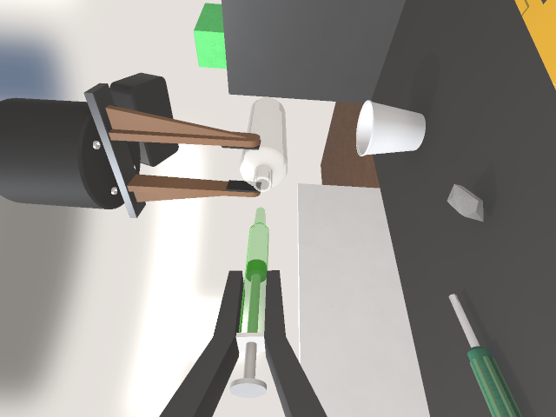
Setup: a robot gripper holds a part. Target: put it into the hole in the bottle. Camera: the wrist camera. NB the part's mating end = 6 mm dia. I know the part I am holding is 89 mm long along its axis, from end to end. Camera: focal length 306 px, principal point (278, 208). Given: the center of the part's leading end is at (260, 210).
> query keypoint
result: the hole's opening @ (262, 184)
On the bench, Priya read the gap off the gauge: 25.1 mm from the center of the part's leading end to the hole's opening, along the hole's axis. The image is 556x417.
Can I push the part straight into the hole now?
Yes. It's lined up and straight, so slide it straight in.

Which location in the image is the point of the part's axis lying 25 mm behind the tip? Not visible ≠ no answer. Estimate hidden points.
(258, 244)

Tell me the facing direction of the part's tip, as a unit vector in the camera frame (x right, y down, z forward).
[0.00, -0.64, 0.77]

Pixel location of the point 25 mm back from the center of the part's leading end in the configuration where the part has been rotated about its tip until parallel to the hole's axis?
(258, 244)

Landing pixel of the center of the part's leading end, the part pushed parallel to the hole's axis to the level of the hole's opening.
(262, 184)

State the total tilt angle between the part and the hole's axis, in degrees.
0
